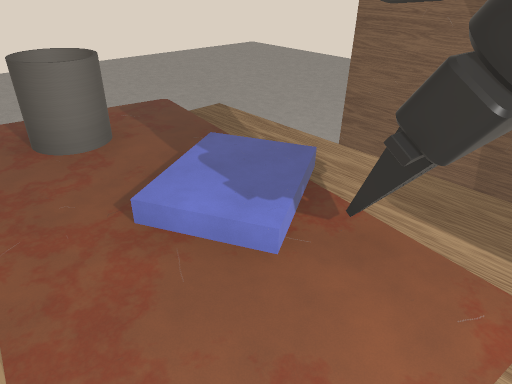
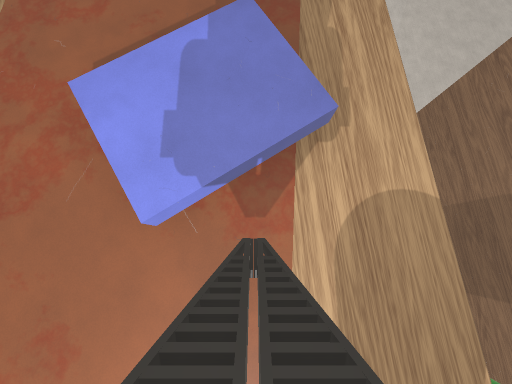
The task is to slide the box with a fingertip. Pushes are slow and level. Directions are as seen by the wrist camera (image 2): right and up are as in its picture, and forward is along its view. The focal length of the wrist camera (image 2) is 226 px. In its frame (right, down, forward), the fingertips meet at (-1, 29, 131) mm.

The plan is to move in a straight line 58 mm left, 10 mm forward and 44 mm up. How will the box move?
It slides, and turns clockwise by about 20° (seen from above).

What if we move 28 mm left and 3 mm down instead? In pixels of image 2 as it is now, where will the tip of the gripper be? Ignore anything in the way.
(205, 246)

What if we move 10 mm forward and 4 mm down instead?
(253, 244)
